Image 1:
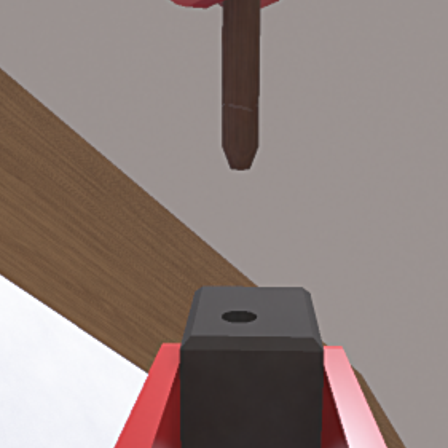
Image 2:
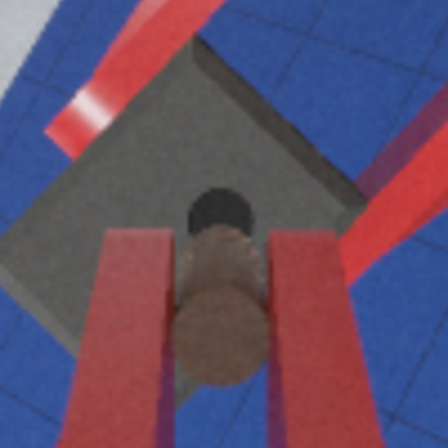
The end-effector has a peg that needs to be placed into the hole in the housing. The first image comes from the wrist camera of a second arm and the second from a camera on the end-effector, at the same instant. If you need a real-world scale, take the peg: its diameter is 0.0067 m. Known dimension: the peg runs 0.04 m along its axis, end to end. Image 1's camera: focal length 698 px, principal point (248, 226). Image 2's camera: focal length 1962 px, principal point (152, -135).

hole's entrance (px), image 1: (239, 316)
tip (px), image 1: (240, 168)
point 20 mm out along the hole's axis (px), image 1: (239, 213)
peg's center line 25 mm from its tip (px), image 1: (241, 25)
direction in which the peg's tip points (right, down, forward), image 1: [-0.01, 0.97, 0.22]
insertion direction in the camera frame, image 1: [-0.01, 0.97, 0.22]
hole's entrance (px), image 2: (220, 221)
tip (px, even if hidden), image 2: (220, 259)
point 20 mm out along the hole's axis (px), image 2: (220, 246)
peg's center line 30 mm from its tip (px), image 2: (220, 314)
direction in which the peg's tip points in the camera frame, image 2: [0.03, 0.07, 1.00]
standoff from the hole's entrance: 28.3 mm
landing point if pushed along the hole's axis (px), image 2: (220, 222)
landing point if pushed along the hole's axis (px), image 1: (239, 316)
